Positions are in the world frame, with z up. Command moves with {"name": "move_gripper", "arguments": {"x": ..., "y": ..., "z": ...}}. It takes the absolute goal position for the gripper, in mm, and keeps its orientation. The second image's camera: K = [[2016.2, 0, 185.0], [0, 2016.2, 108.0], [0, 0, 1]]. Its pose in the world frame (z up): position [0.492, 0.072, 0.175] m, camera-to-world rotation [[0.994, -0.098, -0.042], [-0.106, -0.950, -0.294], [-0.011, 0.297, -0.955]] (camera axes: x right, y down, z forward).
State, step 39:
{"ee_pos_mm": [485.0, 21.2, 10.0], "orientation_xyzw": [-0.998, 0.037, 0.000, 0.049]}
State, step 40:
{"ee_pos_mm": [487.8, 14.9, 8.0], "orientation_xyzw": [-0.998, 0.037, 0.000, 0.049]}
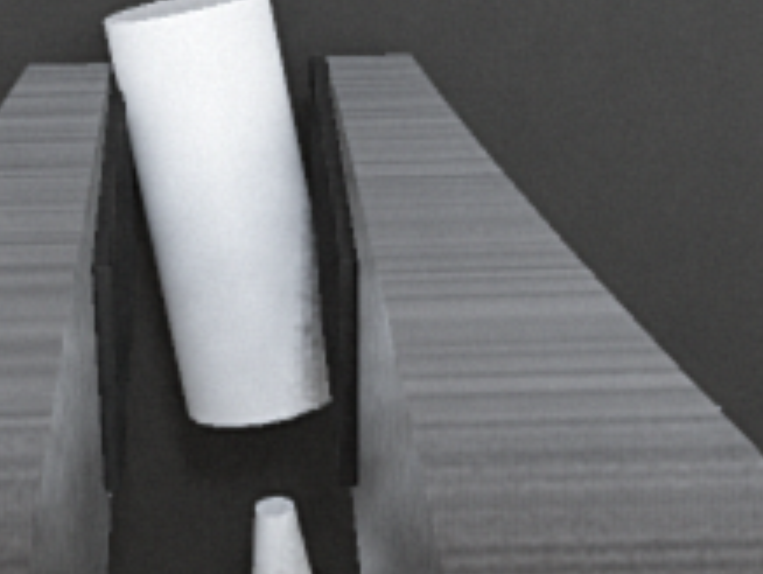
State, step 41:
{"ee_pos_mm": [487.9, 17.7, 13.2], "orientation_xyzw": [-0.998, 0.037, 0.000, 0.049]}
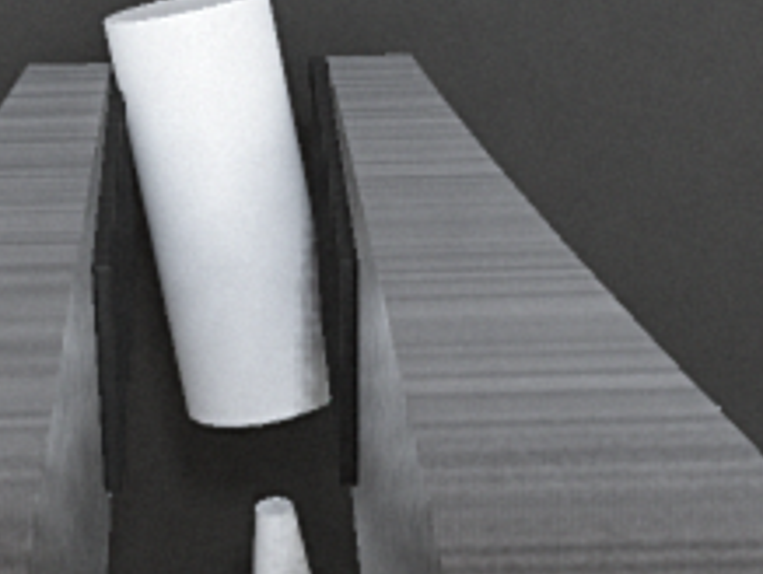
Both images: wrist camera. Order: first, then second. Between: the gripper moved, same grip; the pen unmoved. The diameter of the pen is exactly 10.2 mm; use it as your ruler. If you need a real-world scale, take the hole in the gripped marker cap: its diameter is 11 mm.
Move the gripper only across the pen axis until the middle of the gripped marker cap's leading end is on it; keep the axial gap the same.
{"name": "move_gripper", "arguments": {"x": 487.6, "y": 17.7, "z": 18.6}}
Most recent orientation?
[-0.998, 0.037, 0.000, 0.049]
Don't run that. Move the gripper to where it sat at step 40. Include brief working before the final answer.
Now at [487.9, 17.7, 13.2]
Move by [-0.1, -2.8, -5.2]
x: 487.9 - 0.1 = 487.8
y: 17.7 - 2.8 = 14.9
z: 13.2 - 5.2 = 8.0
Answer: {"name": "move_gripper", "arguments": {"x": 487.8, "y": 14.9, "z": 8.0}}
